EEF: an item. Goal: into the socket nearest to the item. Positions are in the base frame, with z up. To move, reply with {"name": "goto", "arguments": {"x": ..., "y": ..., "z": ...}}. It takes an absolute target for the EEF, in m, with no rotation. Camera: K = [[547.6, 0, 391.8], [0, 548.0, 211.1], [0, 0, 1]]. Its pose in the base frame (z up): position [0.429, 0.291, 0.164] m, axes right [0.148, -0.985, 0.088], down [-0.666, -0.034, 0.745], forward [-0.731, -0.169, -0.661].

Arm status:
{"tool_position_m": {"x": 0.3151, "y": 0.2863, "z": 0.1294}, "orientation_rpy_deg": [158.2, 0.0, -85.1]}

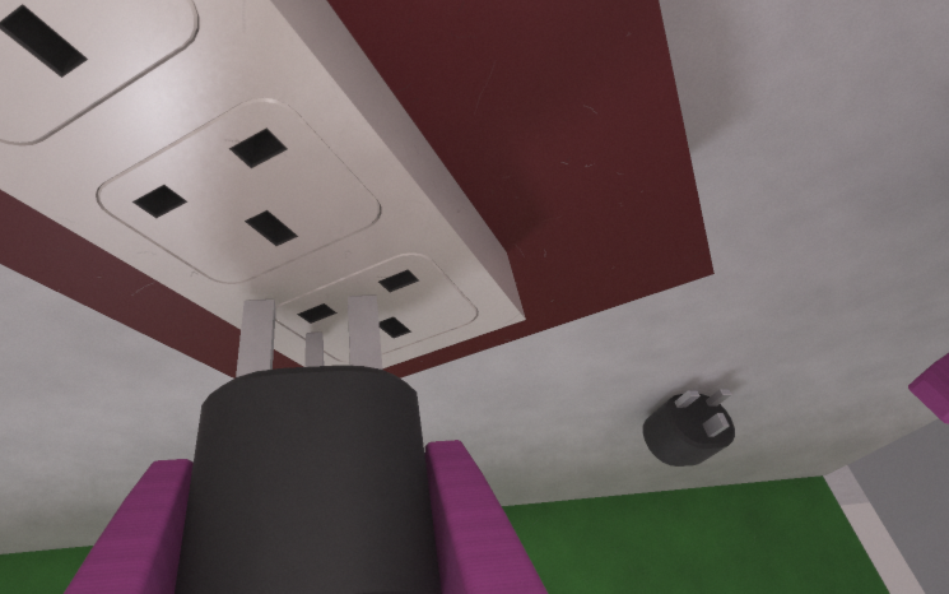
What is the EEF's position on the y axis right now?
0.2863 m
